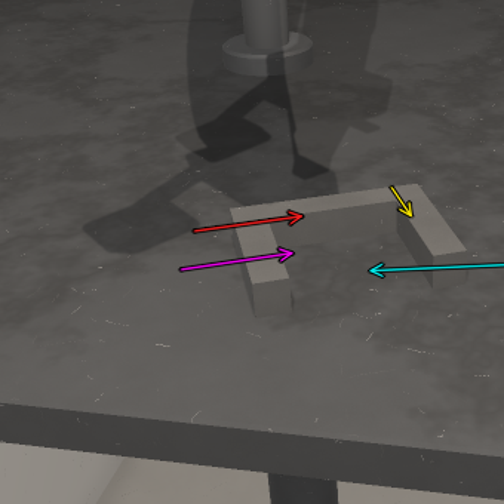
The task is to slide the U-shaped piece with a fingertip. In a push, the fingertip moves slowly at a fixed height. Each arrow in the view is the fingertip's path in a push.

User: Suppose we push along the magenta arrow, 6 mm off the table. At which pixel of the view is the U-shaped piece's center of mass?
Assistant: (339, 236)

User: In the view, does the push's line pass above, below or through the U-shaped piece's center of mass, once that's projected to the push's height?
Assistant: Through it

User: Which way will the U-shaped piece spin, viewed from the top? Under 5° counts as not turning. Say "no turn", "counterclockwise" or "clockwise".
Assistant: no turn
